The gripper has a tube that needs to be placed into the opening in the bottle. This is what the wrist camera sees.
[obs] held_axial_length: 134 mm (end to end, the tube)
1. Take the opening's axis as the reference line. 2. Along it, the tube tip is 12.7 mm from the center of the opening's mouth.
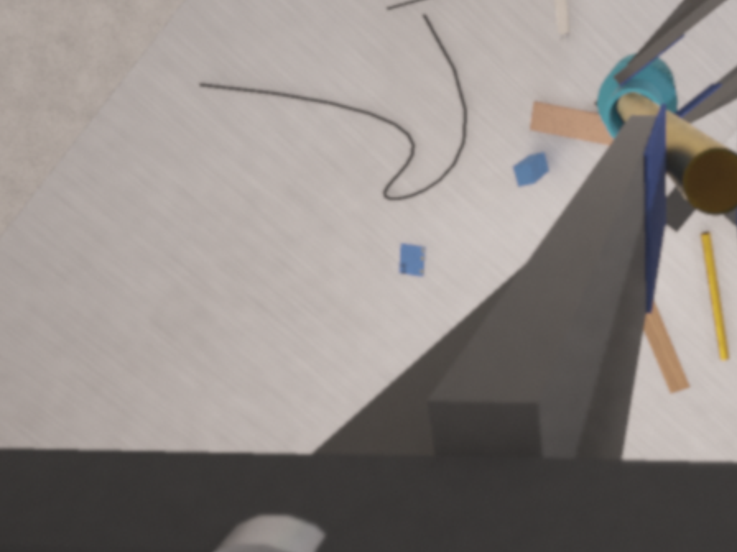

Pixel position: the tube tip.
(632, 106)

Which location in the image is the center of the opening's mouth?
(634, 118)

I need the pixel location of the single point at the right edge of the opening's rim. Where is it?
(659, 117)

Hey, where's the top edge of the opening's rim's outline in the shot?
(633, 92)

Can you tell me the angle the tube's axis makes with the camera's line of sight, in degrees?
7

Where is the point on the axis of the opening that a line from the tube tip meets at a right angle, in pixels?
(632, 124)

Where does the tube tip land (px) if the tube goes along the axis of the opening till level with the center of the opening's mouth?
(634, 101)

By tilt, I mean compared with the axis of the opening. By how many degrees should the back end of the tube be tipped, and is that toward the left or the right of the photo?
8°, toward the left.

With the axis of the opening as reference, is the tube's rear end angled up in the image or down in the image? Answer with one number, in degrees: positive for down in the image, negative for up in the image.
-4

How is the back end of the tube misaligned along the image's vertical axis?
Tilted up

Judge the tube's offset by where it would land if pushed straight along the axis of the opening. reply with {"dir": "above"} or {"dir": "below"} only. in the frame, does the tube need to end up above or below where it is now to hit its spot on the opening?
{"dir": "below"}

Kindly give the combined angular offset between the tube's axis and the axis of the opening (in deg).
9
